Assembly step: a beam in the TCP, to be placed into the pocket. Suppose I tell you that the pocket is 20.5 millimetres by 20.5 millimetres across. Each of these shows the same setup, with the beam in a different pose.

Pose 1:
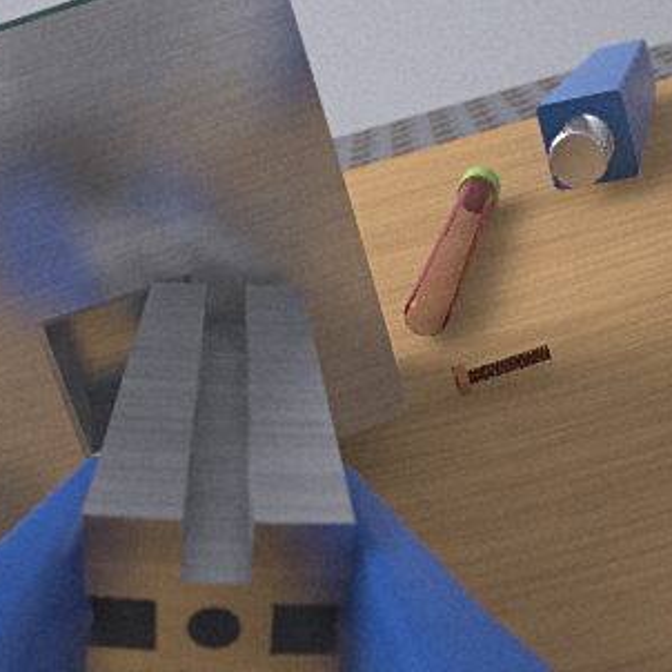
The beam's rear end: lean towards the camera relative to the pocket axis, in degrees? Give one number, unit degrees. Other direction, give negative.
0
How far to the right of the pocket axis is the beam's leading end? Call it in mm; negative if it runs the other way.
+12.3
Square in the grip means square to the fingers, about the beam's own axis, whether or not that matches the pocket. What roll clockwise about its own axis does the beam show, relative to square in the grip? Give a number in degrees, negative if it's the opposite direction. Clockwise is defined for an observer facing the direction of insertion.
0
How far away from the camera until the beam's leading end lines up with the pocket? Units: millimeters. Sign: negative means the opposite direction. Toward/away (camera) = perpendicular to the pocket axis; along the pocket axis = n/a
0.0
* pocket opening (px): (136, 371)

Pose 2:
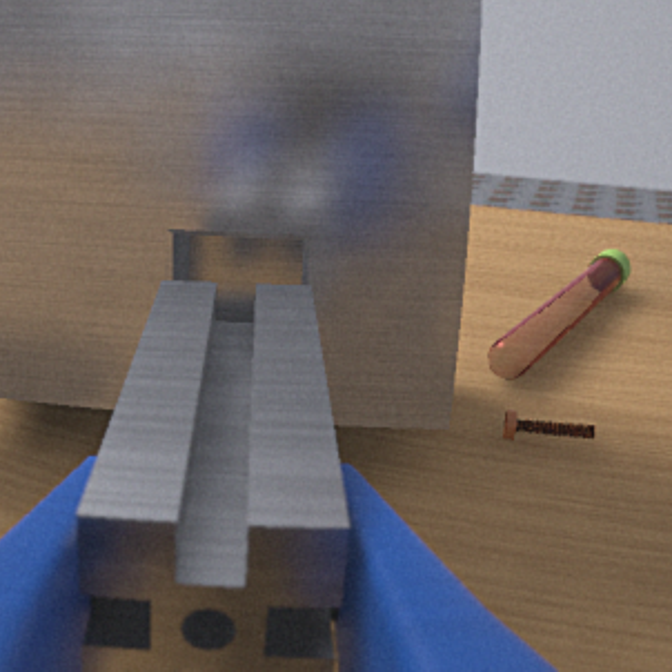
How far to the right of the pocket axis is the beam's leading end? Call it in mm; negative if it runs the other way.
+1.9
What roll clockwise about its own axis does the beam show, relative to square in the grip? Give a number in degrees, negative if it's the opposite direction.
0
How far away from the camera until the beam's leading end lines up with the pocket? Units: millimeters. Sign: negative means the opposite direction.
-0.2
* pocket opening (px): (235, 301)

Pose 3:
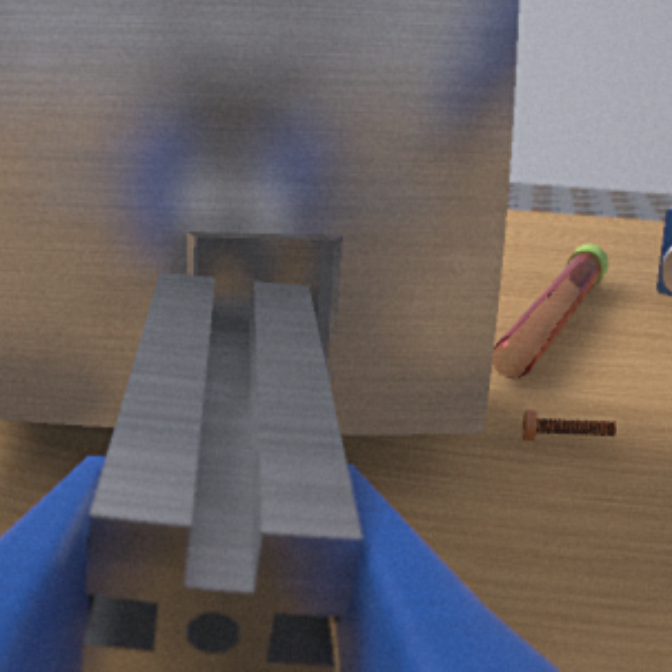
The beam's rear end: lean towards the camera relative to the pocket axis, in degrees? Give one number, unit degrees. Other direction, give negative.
-1
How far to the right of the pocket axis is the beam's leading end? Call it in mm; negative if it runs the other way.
-5.1
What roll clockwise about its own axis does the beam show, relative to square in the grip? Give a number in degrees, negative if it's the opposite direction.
+4
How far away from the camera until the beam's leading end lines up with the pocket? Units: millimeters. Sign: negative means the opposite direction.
-2.1
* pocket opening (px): (262, 307)

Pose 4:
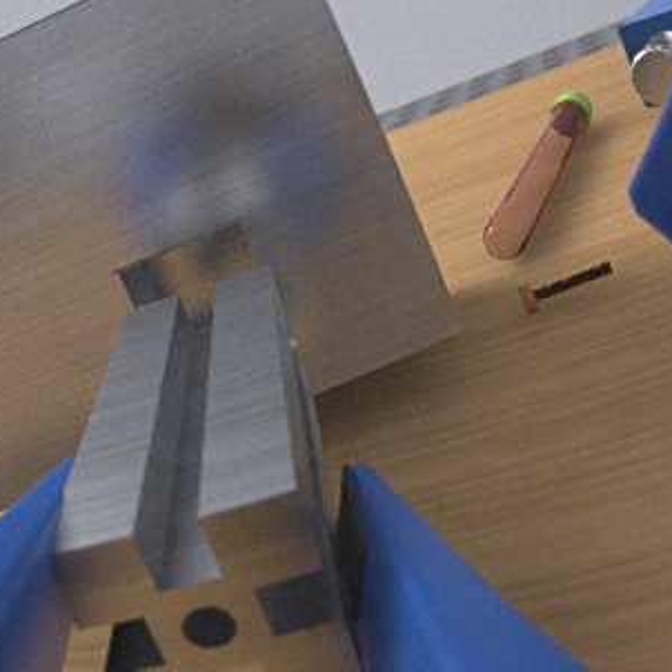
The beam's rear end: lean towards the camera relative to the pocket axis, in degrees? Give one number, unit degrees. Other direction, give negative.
0
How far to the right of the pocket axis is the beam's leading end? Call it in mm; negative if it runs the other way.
+2.9
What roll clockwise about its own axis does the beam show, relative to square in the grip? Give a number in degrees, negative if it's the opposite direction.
-21
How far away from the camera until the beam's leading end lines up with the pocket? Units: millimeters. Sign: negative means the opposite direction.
-0.5
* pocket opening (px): (205, 308)

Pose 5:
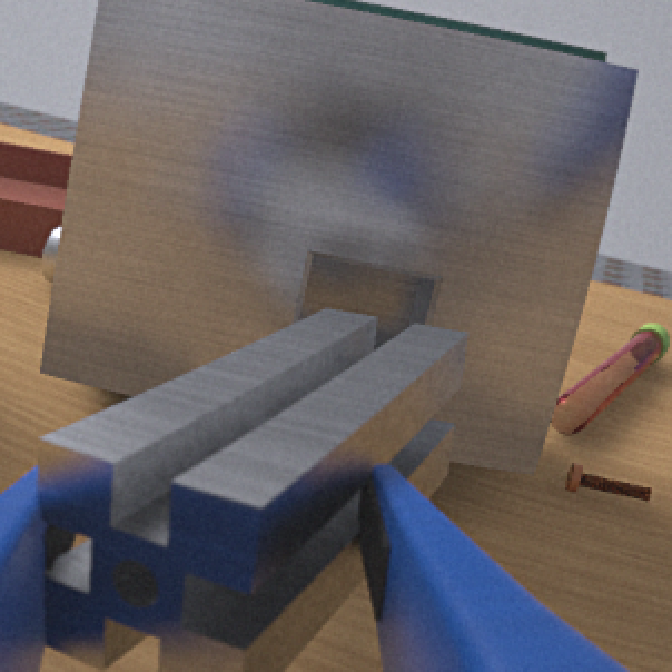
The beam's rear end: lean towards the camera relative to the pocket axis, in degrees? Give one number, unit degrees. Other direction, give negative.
+7
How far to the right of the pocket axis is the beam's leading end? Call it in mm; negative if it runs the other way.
+3.1
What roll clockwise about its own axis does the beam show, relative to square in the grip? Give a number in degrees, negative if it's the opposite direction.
+3
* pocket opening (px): (361, 329)

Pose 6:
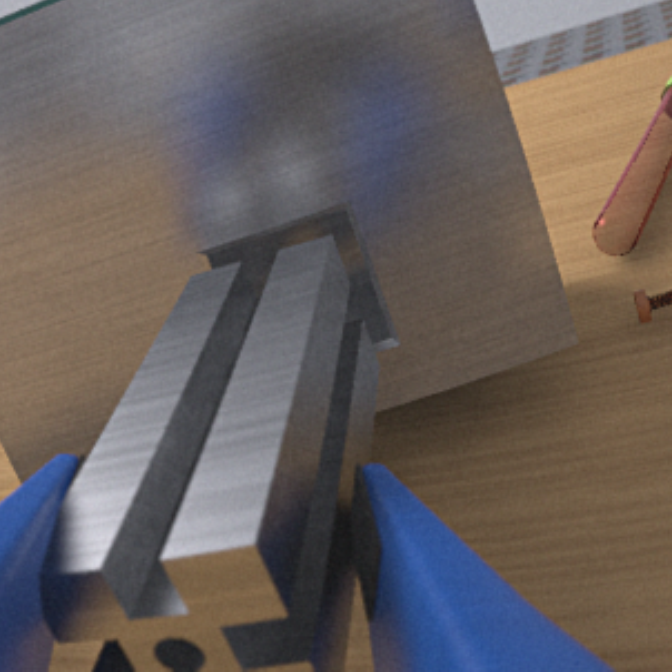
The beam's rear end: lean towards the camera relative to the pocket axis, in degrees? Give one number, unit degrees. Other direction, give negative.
-4
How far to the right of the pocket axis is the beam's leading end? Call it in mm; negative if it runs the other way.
-1.7
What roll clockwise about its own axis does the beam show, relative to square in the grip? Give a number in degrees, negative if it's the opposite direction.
-23
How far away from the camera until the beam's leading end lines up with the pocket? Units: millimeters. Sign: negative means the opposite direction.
-1.0
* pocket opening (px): (299, 300)

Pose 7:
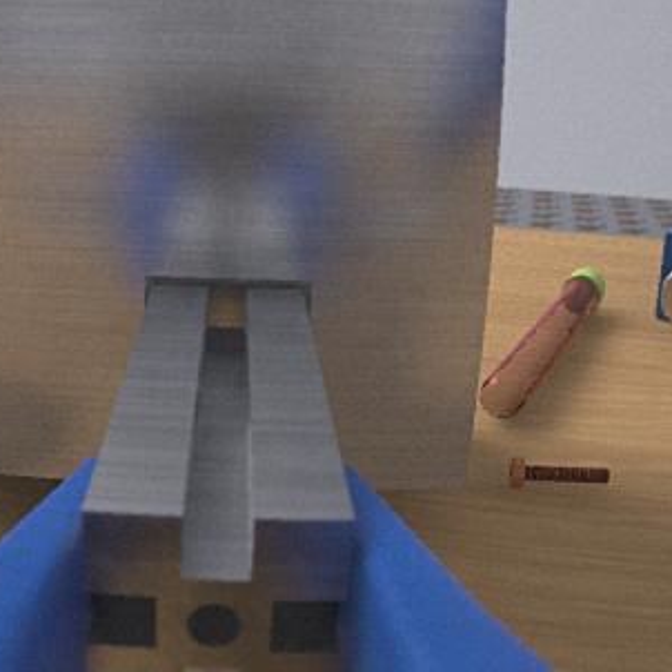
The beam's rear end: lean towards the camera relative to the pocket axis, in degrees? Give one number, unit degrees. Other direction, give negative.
0
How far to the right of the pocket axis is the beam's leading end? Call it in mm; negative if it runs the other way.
-0.2
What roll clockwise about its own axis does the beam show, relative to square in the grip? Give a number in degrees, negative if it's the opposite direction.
0
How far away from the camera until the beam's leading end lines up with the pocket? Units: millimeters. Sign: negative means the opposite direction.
0.0
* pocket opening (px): (226, 356)
